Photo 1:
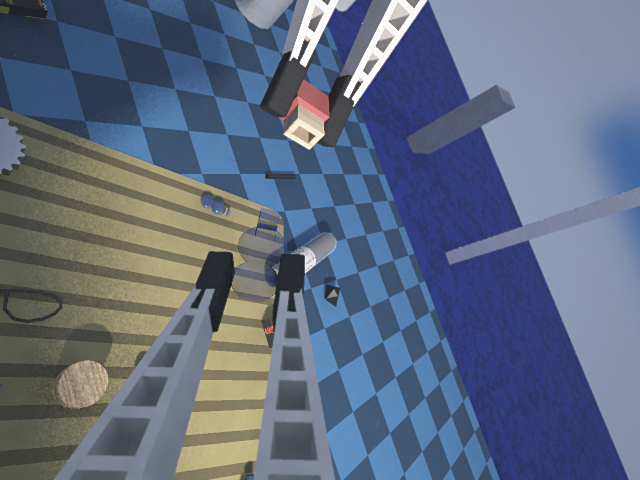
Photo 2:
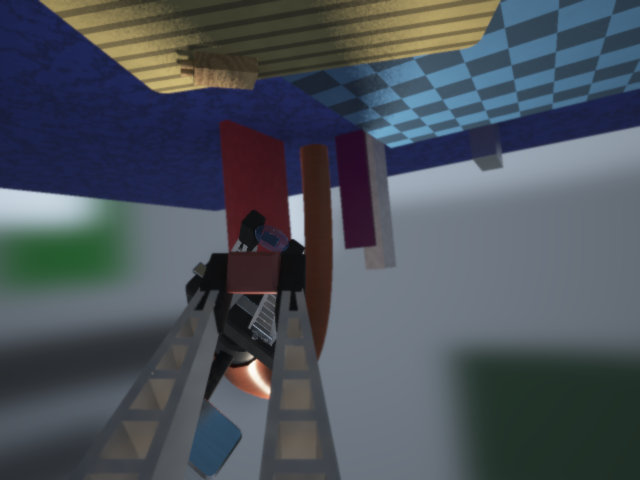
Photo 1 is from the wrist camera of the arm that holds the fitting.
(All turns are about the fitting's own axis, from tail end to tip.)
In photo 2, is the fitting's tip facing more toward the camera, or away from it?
toward
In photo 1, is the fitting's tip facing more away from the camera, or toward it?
away
